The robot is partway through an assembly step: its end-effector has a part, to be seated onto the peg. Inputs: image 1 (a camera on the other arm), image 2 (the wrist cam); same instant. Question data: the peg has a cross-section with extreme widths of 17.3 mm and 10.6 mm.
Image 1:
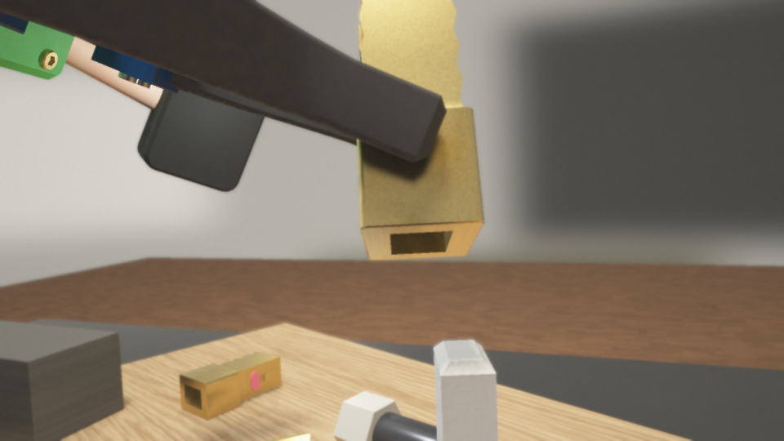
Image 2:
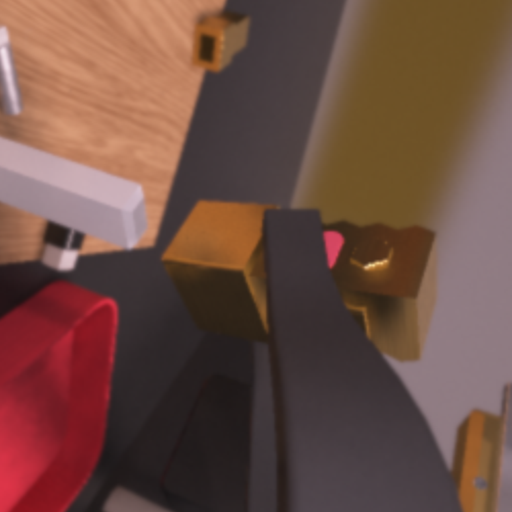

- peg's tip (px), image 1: (462, 349)
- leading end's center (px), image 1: (419, 243)
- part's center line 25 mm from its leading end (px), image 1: (412, 131)
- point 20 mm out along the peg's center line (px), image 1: (458, 253)
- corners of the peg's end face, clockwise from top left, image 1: (443, 340), (473, 339), (483, 360), (449, 361)
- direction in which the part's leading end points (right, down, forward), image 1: [0.05, 0.96, -0.29]
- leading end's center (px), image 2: (199, 266)
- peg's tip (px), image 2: (140, 220)
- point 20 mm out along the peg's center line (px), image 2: (203, 242)
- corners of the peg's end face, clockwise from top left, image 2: (143, 196), (147, 227), (137, 242), (132, 212)
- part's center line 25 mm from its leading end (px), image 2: (284, 278)
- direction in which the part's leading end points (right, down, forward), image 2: [-0.85, -0.13, 0.51]
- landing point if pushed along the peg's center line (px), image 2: (127, 240)
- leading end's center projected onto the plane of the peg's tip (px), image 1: (424, 352)
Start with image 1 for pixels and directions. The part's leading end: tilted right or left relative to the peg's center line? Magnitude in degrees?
2° right
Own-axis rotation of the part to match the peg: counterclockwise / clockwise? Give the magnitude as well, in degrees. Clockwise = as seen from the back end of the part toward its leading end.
0°
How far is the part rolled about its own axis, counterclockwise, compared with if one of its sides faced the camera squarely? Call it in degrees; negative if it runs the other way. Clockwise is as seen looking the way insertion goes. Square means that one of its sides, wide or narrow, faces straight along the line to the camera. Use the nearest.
3
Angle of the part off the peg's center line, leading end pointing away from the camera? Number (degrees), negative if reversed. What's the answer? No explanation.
-20
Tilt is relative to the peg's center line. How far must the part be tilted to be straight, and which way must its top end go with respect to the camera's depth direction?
20 degrees, top end toward the camera
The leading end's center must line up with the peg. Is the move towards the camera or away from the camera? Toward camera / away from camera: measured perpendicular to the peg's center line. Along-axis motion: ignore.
away
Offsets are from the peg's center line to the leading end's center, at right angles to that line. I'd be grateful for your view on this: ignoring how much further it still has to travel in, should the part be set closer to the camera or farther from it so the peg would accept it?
farther
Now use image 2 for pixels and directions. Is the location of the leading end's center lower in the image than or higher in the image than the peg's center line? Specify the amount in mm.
7 mm lower
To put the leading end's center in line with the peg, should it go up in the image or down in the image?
up
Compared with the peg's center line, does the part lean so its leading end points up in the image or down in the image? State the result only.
down
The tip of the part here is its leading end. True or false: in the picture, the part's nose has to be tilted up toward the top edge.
True
